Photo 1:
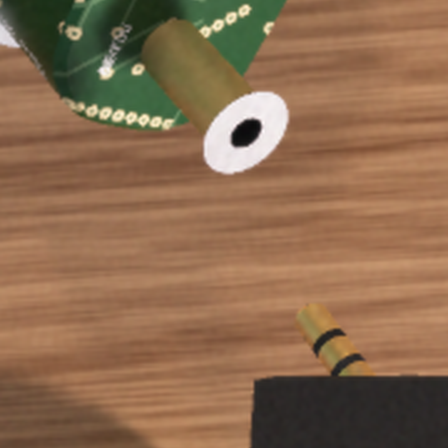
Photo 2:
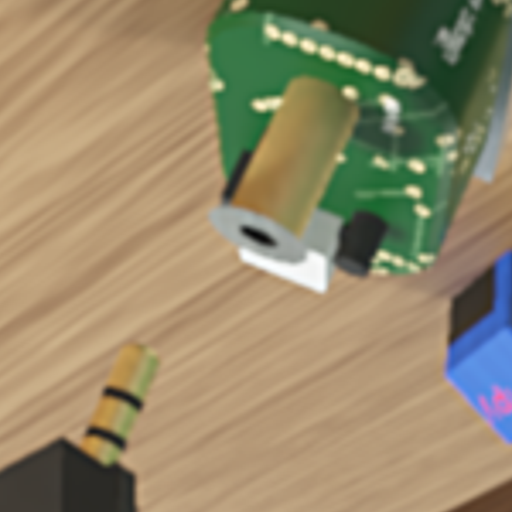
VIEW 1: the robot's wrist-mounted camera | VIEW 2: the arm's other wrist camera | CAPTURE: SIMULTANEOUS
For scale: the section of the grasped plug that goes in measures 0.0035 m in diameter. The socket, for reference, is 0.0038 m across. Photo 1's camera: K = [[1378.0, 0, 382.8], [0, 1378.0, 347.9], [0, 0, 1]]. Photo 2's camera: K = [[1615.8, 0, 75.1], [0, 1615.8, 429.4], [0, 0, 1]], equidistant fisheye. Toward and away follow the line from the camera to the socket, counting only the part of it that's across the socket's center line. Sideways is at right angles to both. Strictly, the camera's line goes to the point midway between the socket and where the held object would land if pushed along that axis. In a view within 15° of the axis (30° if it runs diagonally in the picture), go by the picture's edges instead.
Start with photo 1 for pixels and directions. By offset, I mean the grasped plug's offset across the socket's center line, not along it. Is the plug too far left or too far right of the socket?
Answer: left
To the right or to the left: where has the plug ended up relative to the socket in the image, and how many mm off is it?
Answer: To the left, 7.0 mm
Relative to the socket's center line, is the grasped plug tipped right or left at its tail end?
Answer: Left
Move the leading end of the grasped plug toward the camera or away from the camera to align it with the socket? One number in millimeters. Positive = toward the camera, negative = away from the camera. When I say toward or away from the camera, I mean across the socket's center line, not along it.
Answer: 6.7
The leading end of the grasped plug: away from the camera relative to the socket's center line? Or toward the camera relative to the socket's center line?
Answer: Away
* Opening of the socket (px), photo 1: (245, 132)
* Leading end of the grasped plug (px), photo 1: (307, 312)
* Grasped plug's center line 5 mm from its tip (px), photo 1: (332, 347)
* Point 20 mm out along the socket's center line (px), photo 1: (359, 260)
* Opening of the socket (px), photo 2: (258, 236)
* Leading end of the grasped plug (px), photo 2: (144, 350)
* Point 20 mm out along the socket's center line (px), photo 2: (163, 433)
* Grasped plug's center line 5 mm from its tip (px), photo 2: (120, 404)
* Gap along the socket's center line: 16.4 mm
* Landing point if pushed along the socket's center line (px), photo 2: (227, 181)
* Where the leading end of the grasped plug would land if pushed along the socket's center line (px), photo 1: (220, 209)
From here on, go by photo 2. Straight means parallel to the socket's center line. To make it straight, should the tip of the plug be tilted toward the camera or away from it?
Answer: The tip should be tilted 2.2° toward the camera.
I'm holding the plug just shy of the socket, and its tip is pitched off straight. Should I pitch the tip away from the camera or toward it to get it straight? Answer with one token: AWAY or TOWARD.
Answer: TOWARD
